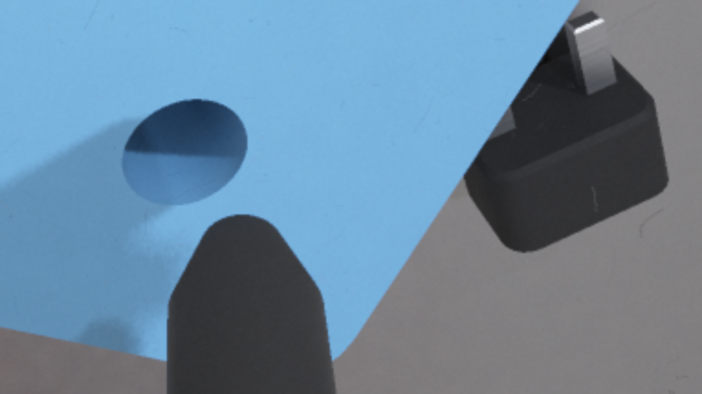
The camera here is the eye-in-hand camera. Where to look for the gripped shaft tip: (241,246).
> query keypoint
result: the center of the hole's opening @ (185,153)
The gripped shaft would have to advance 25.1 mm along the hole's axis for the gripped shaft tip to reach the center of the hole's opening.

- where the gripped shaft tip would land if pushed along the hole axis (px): (187,123)

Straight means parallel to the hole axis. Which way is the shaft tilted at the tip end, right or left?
Right

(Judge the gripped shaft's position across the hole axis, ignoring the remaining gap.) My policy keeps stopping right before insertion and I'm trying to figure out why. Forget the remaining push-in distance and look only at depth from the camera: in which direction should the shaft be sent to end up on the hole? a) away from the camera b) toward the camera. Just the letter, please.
a

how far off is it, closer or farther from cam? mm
closer, 4.7 mm
